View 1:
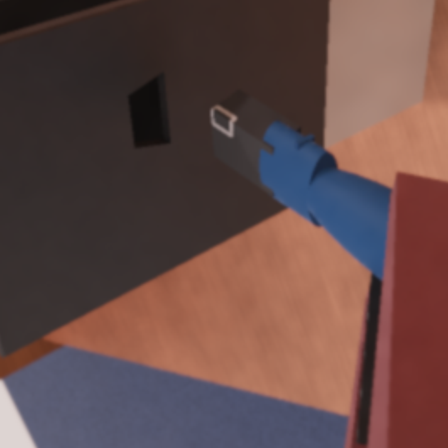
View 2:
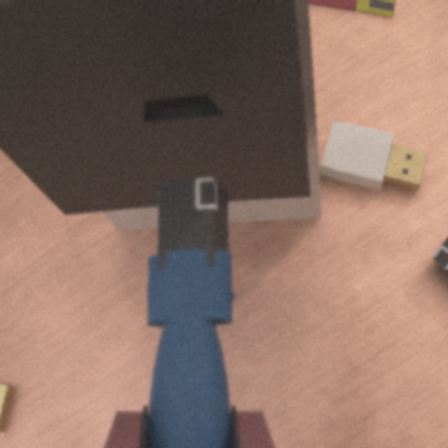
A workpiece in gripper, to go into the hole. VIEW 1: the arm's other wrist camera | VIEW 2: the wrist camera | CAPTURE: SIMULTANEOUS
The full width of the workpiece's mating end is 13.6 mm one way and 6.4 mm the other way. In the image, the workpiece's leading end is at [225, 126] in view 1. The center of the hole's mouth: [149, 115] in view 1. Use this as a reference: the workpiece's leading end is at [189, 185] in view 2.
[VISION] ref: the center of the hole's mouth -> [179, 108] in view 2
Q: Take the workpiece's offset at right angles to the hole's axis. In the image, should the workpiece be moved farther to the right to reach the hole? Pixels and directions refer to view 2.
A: No

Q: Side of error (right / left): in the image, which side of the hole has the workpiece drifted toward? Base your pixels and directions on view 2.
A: Right

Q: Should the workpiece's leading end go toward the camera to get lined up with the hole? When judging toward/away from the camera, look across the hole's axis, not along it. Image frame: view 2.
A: yes

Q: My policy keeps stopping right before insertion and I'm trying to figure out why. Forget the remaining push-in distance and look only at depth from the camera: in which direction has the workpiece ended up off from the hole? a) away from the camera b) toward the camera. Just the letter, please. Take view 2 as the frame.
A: a
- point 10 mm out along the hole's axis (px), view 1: [181, 138]
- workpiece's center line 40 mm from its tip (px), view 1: [381, 228]
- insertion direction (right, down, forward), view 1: [-0.71, -0.49, 0.51]
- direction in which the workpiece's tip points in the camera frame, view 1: [-0.71, -0.49, 0.51]
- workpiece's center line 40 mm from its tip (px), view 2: [189, 399]
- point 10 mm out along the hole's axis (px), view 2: [179, 156]
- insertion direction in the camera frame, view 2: [0.00, -0.99, 0.14]
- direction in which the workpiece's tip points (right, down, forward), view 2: [0.00, -0.99, 0.14]
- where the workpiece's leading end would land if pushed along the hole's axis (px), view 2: [189, 129]
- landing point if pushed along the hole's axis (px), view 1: [186, 100]
